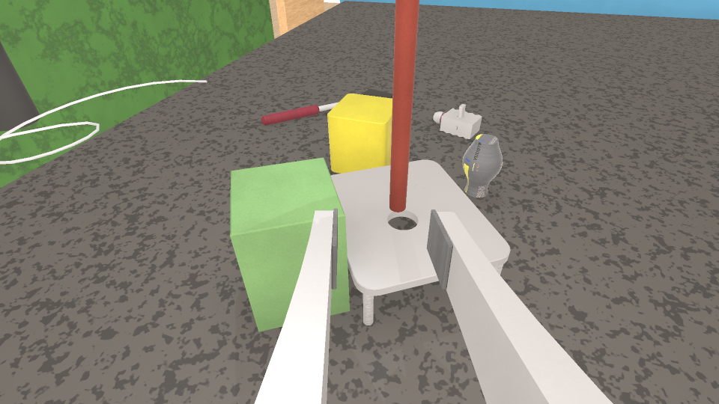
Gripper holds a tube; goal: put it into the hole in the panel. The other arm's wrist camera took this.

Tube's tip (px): [397, 206]
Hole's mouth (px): [402, 219]
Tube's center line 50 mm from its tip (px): [401, 123]
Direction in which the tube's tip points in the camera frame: [0.02, 0.78, 0.63]
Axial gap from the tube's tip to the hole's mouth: 5.8 mm
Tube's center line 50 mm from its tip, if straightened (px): [402, 122]
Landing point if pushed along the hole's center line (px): [397, 215]
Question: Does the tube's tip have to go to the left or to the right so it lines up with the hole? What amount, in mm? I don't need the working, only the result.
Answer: Right, 3.2 mm
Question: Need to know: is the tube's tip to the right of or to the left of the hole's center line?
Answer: Left
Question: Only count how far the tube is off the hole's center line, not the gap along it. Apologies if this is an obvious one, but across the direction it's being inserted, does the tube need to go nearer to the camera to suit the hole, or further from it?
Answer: nearer
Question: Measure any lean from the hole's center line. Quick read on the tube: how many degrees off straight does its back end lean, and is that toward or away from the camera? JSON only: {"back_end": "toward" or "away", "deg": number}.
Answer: {"back_end": "toward", "deg": 1.6}
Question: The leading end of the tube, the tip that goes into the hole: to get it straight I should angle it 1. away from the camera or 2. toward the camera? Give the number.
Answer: 2
